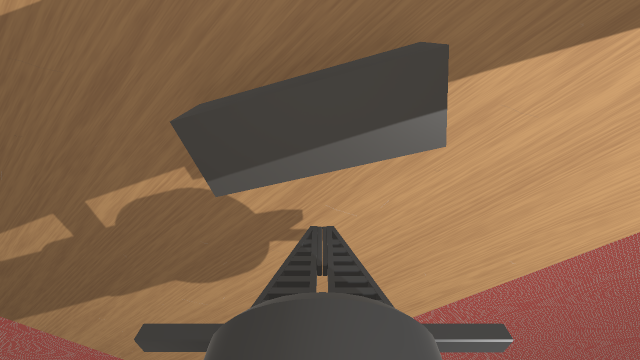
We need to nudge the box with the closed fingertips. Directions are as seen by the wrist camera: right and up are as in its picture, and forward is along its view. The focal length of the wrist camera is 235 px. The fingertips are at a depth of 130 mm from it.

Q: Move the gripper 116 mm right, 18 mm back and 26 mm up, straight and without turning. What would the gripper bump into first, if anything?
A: Nothing

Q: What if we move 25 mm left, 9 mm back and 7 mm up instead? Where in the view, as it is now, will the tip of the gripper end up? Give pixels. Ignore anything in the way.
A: (274, 221)

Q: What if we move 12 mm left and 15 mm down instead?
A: (301, 258)
